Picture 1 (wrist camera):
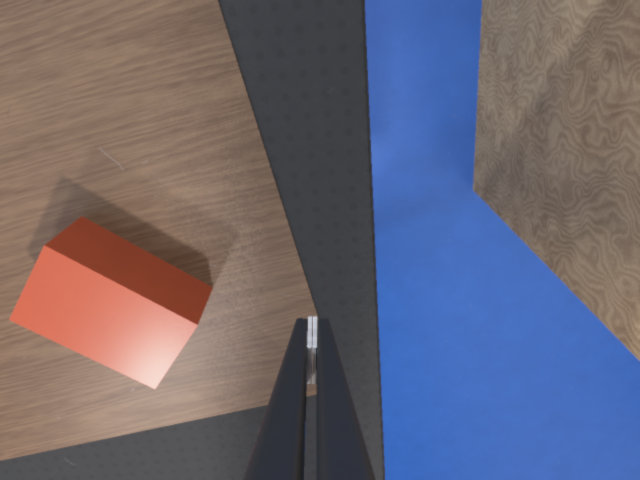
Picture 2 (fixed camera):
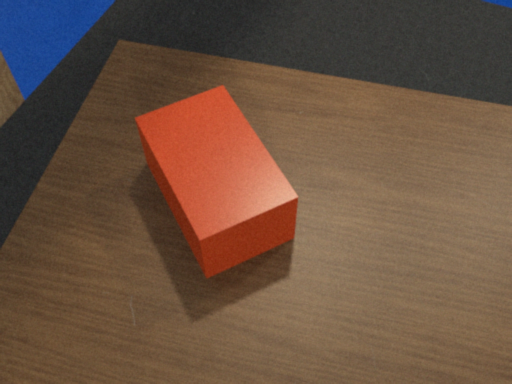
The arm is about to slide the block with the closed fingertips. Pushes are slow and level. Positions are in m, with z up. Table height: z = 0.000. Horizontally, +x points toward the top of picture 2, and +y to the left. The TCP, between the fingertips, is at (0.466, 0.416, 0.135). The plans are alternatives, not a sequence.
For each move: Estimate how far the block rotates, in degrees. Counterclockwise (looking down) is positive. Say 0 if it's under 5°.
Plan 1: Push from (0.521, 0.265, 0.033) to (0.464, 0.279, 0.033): 25
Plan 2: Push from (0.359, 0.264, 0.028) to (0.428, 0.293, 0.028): -17
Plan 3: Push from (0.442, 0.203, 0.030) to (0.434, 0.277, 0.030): -37
